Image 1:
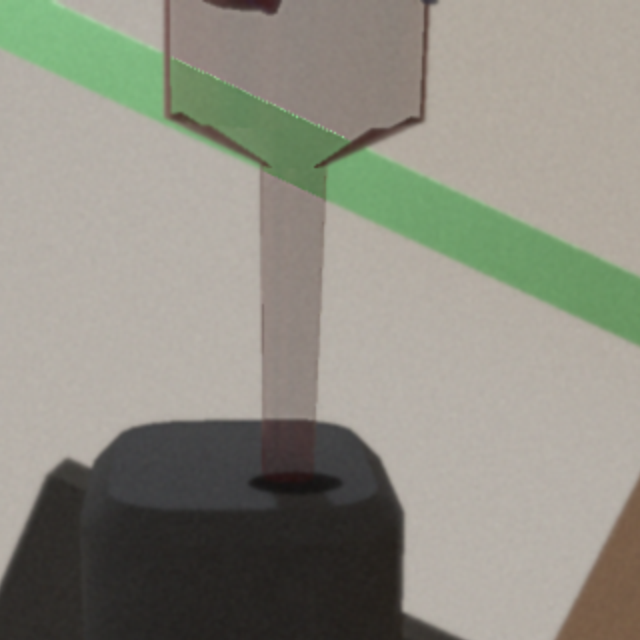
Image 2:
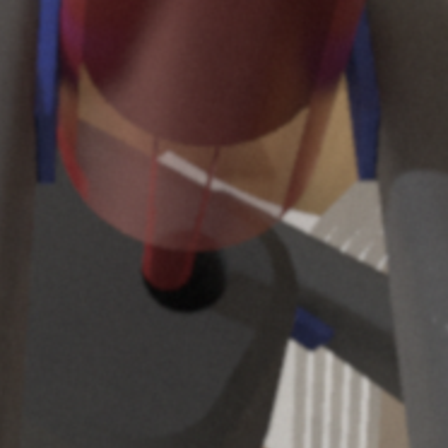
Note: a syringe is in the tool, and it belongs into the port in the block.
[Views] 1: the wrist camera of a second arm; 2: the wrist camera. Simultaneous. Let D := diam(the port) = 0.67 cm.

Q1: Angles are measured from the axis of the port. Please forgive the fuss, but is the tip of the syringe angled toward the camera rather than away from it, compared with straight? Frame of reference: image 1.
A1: No

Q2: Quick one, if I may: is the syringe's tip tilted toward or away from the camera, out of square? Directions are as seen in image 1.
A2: Away

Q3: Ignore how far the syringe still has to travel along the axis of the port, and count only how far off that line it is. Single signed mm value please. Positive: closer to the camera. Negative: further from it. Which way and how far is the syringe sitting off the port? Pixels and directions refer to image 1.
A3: -1.4

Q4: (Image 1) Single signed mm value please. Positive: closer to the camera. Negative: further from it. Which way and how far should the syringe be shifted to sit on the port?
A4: 1.4
